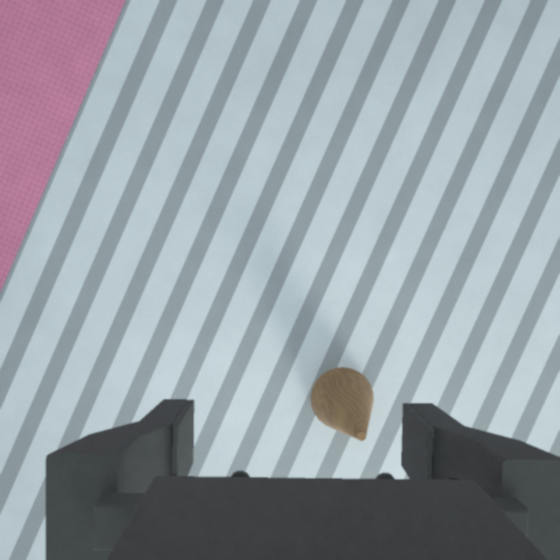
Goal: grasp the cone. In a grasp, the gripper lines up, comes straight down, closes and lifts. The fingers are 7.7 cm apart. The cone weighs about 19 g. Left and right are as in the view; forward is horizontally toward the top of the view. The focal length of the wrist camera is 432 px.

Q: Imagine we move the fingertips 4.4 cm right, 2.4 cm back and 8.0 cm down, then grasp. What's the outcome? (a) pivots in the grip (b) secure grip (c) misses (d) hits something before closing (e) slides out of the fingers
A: b

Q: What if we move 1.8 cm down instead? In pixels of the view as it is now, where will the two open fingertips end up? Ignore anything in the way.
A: [202, 414] and [388, 417]

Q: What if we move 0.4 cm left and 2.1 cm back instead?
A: [183, 487] and [389, 489]

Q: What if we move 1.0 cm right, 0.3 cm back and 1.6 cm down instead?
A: [227, 422] and [415, 425]

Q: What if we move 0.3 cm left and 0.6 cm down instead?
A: [188, 424] and [387, 427]
